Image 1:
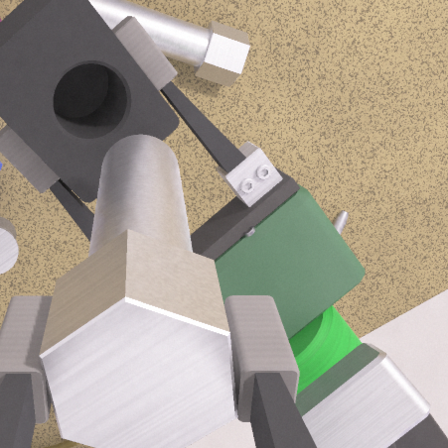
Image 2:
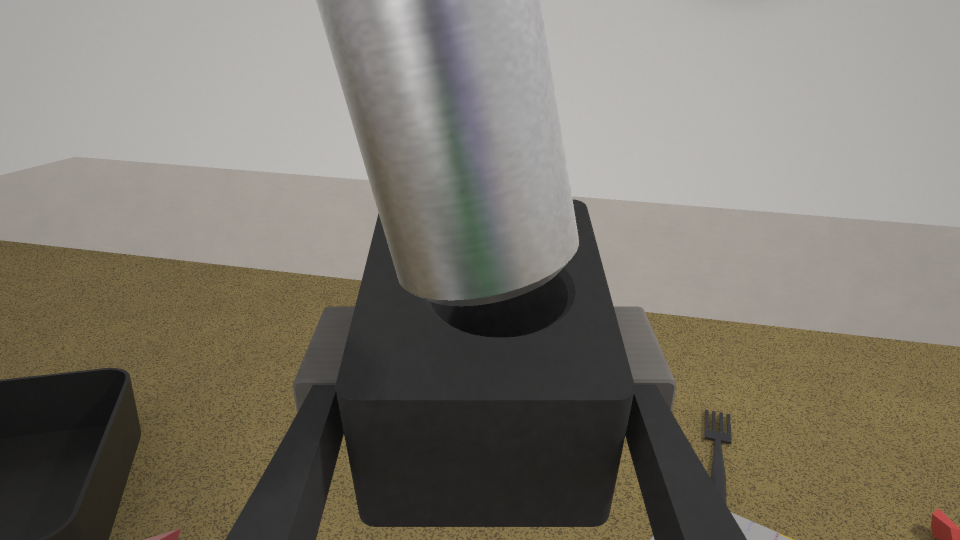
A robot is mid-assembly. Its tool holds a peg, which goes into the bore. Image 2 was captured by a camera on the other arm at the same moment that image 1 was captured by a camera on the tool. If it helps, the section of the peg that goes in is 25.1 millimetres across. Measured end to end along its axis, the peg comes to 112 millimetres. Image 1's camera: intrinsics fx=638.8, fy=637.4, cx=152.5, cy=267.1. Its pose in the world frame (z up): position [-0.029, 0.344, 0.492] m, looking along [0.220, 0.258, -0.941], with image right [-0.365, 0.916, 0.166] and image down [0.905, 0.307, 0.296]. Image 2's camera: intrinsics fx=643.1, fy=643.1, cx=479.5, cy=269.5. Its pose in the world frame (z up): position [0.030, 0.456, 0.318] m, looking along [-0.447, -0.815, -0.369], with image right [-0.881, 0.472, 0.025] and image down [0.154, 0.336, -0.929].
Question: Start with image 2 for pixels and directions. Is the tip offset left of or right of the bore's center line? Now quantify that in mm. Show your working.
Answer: Tip at (490, 267), bore at (498, 286)
Gap along the axis ≈ 19.2 mm
Pushed straight in, it lands at (489, 368)
Its miss has a component of 8.3 px left
Scale that way ≈ 5.94 px/mm
Offset = 8.3 / 5.94 = 1.4 mm
=> left, 1.4 mm
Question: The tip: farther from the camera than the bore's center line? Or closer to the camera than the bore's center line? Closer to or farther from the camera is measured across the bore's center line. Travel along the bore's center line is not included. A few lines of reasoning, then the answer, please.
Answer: Image 2: tip at (490, 267), bore at (498, 286)
Image 1: tip at (140, 170), bore at (91, 103)
Let g be the gap along the axis, d the offset away from image 2's camera, and s the offset to the right in image 2
s ≈ -1.4 mm
In image 2 it looks 2.6 mm out along the axis: 0.8 g + 0.6 d = 2.6
In image 1 it looks 26.2 mm out along the axis: 0.33 g - 0.94 d + 0.02 s = 26.2
Solving: g = 19.1 mm, d = -21.2 mm
=> closer
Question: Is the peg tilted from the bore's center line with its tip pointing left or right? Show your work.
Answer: Tip at (490, 267)
30 mm back along its center line: (439, 42)
If it were straight, that would be at (492, 46)
The difference has a component of 55.7 px left
At about 8.72 px/mm, that's 55.7 / 8.72 = 6.4 mm
Its tail end leans asin(6.4 / 30) = 12° that way, so its tip points right
=> right
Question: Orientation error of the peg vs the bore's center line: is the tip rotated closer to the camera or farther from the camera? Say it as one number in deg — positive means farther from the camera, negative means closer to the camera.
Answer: -11
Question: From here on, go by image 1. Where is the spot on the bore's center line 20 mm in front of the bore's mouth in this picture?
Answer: (105, 119)
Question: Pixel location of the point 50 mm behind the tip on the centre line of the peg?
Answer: (140, 236)
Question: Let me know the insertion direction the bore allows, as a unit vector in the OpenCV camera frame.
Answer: [-0.30, -0.47, 0.83]
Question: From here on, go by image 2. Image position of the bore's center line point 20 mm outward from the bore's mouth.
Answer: (500, 189)
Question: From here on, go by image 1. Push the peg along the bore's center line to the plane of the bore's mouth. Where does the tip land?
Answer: (124, 151)
